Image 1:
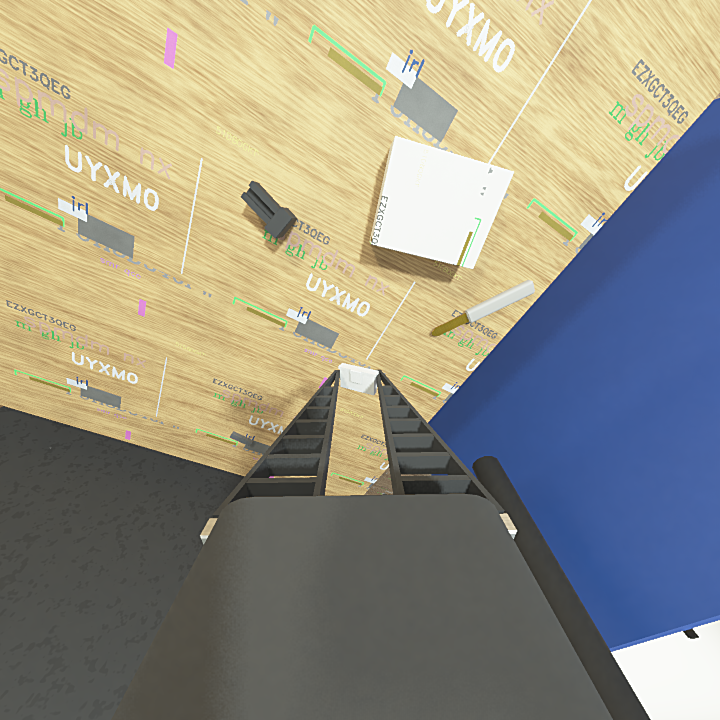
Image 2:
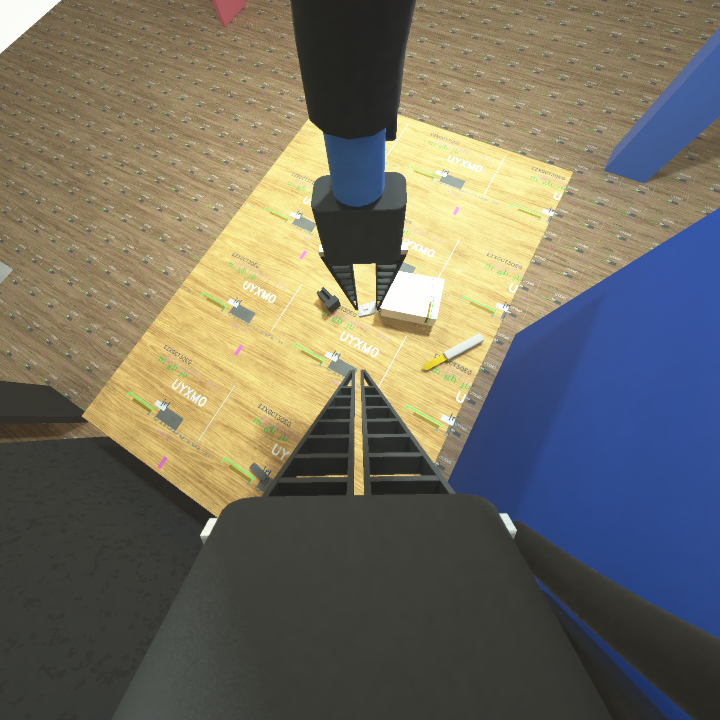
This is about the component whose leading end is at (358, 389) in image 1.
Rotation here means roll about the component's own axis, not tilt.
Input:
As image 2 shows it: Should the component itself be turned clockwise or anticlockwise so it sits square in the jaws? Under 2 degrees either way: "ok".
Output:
Clockwise

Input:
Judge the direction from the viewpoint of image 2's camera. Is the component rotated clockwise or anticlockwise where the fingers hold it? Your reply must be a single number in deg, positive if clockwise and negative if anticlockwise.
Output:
-26

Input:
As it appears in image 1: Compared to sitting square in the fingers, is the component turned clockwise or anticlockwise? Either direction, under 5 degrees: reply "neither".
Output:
Clockwise
